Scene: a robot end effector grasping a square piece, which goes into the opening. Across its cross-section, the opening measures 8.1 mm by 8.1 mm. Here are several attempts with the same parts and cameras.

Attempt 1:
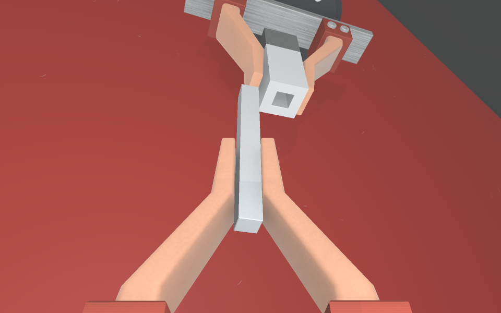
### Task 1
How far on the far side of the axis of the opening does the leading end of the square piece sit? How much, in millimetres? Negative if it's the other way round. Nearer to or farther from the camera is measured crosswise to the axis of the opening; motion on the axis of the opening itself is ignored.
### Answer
-13

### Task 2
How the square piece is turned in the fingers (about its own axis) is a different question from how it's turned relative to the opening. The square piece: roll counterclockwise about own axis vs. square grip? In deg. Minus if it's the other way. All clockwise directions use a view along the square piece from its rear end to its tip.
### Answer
-13
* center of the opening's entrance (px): (282, 100)
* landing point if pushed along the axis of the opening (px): (247, 80)
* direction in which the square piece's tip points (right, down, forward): [0.00, -0.72, 0.69]

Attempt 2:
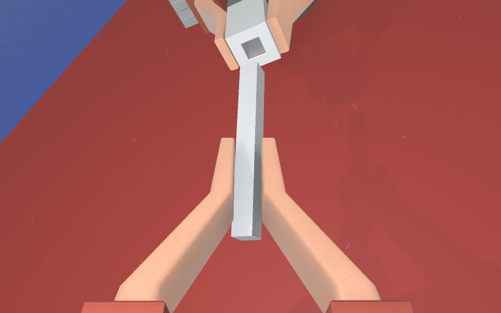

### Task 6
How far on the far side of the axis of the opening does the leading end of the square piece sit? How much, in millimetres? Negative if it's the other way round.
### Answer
-2

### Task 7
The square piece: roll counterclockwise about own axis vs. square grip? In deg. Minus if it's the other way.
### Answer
25
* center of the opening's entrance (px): (253, 48)
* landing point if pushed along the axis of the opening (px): (251, 44)
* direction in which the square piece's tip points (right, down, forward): [0.03, -0.92, 0.39]

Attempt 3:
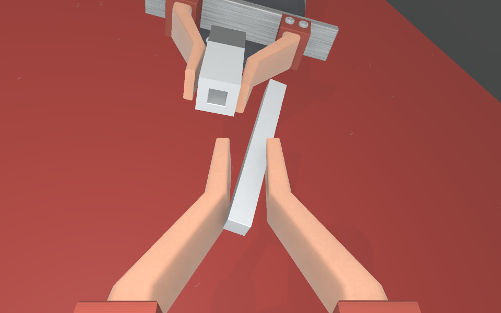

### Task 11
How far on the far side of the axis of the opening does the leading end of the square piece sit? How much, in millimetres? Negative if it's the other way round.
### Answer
-13

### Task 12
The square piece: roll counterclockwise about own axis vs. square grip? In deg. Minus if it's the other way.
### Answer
-16
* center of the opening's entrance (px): (217, 97)
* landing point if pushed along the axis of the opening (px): (275, 79)
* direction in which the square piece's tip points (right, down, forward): [0.22, -0.76, 0.61]

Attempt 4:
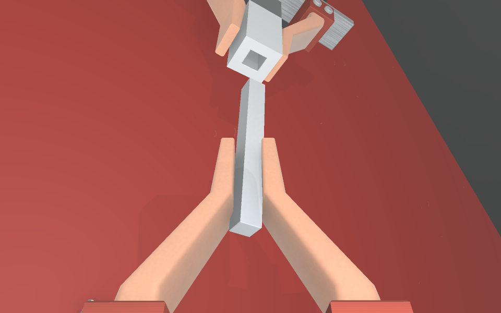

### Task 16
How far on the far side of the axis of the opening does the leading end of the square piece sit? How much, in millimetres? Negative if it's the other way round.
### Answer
0

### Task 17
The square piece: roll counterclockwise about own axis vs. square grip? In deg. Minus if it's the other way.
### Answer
-29
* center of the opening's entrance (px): (254, 60)
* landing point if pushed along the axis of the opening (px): (254, 61)
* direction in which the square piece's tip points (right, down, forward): [0.04, -0.78, 0.63]

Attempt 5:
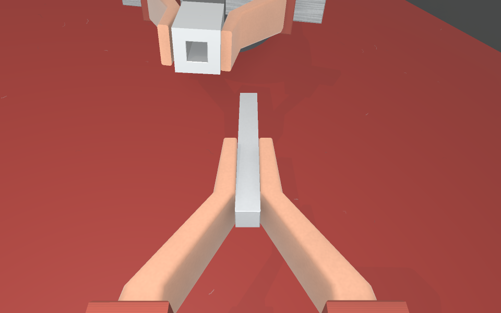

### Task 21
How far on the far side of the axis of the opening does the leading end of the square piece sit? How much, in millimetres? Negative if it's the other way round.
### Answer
18

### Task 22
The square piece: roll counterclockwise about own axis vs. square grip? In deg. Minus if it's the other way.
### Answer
0
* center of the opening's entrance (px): (196, 52)
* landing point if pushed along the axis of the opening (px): (248, 98)
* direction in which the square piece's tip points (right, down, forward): [0.00, -0.65, 0.76]

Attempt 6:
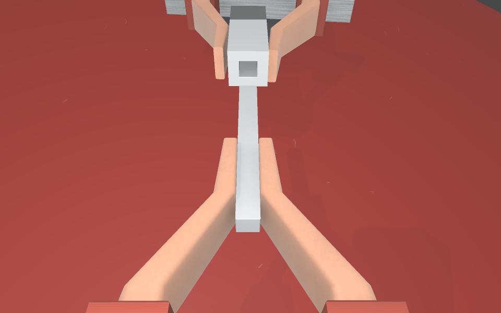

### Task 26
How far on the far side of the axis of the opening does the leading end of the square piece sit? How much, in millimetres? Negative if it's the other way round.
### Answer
0

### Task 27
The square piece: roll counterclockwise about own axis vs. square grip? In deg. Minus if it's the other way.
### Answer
0
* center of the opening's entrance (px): (248, 69)
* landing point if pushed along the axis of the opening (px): (248, 69)
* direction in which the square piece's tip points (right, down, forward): [0.00, -0.72, 0.69]

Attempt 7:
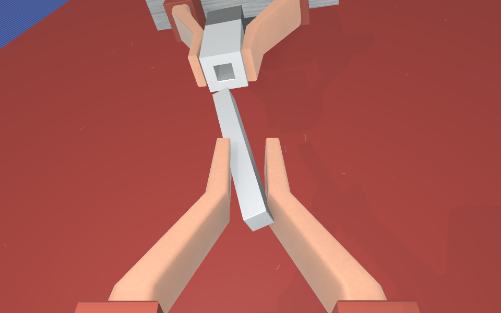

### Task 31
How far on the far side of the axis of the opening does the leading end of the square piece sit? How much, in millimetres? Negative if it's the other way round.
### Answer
1

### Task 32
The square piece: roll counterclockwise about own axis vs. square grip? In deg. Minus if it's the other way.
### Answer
23
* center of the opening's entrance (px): (224, 72)
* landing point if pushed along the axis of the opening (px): (225, 75)
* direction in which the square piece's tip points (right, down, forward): [-0.21, -0.68, 0.71]

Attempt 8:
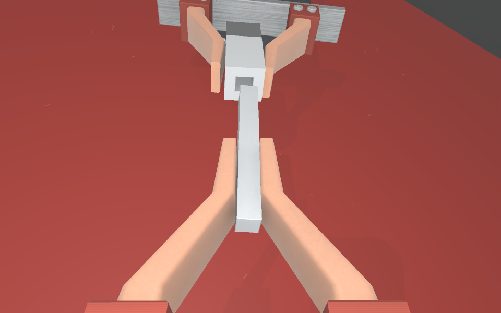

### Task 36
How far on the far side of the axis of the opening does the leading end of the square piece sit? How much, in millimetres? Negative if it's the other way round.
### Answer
-7

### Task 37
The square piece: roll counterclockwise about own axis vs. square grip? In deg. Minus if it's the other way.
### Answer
-6
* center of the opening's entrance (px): (244, 84)
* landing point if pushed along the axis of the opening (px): (246, 70)
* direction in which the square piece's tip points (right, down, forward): [0.00, -0.72, 0.69]
